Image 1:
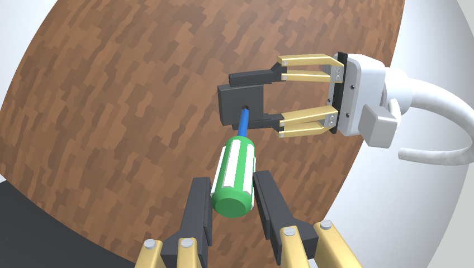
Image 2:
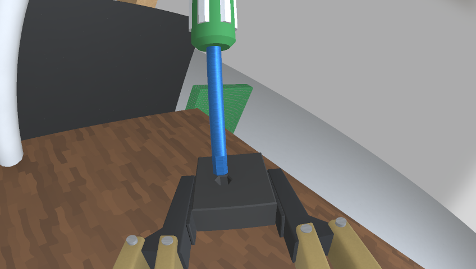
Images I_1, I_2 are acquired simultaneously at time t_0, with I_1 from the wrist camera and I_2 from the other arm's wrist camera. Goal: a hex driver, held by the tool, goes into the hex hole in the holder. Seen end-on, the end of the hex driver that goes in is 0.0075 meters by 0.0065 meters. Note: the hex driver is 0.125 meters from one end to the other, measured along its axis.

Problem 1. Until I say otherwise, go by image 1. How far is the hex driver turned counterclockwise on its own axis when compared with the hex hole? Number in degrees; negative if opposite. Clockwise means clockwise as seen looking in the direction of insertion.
0

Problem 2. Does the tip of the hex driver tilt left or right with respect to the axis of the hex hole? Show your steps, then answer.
Tip at (245,111)
50 mm back along its center line: (241,137)
If it were straight, that would be at (263,136)
The difference has a component of 21.3 px left
At about 1.19 px/mm, that's 21.3 / 1.19 = 17.9 mm
Its rear end leans asin(17.9 / 50) = 21° that way, so its tip points right
Answer: Right
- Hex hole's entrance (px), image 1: (245,109)
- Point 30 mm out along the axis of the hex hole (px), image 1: (254,122)
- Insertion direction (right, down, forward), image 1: [-0.28, -0.47, 0.84]
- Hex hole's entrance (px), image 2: (223,179)
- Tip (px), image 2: (220,173)
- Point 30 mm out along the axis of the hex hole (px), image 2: (218,127)
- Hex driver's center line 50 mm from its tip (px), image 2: (214,74)
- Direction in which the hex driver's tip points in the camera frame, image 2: [0.05, 0.99, 0.10]
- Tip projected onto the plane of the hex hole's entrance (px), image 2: (221,179)
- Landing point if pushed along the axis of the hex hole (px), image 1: (244,110)
